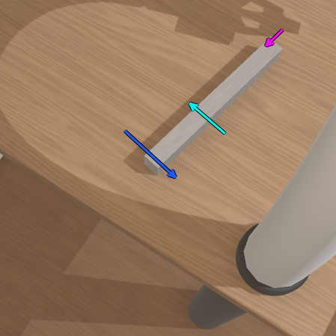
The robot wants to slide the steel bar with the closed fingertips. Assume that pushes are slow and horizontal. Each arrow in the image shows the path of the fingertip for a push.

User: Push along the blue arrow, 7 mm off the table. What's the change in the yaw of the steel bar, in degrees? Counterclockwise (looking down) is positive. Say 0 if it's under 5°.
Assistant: 19
